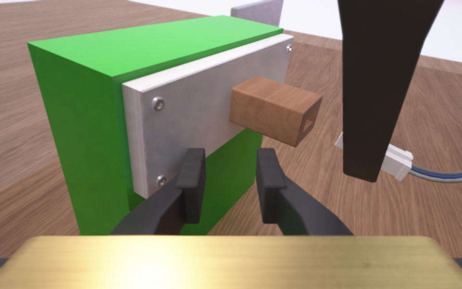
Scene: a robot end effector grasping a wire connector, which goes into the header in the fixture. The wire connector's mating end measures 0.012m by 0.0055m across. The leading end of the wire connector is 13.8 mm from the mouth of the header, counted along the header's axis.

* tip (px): (341,133)
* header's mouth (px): (309,121)
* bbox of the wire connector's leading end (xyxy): [334, 123, 347, 144]
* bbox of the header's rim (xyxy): [303, 110, 316, 132]
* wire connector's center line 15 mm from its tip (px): (379,153)
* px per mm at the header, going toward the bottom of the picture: 2.4
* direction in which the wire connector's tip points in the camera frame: [-0.82, -0.49, 0.31]
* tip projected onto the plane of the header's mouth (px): (307,121)
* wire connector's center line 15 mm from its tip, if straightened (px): (382,148)

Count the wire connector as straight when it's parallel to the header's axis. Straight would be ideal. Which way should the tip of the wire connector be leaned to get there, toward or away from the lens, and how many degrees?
Away from the lens, 4.5°

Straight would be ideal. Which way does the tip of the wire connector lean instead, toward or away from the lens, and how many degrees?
Toward the lens, 4.5°

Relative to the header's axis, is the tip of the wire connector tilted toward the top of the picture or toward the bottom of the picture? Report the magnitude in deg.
7.7° up

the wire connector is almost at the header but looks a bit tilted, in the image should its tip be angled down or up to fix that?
its tip should be angled down.

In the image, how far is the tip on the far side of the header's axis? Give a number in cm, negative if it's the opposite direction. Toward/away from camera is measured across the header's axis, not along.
-0.44

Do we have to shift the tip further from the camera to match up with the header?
yes

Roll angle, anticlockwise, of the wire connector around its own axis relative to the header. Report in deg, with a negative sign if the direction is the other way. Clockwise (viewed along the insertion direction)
-5.4

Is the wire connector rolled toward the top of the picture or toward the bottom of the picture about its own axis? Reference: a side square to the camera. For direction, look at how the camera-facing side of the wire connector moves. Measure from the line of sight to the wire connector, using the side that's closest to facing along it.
down

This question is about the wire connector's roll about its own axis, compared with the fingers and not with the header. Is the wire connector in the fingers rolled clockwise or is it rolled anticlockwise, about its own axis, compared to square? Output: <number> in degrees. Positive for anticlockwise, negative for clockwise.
-27.6

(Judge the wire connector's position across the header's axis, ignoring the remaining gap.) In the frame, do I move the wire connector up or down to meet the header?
up

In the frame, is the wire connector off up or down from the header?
down
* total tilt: 8.9°
